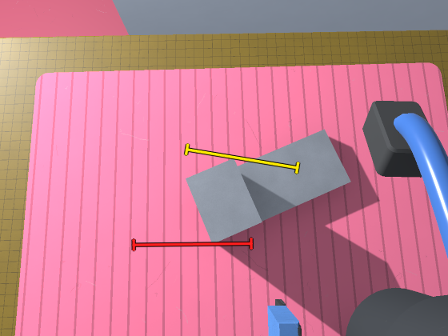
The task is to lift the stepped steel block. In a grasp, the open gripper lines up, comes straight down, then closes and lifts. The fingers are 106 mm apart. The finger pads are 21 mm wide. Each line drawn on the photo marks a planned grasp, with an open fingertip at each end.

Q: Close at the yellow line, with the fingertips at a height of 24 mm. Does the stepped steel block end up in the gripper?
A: No.
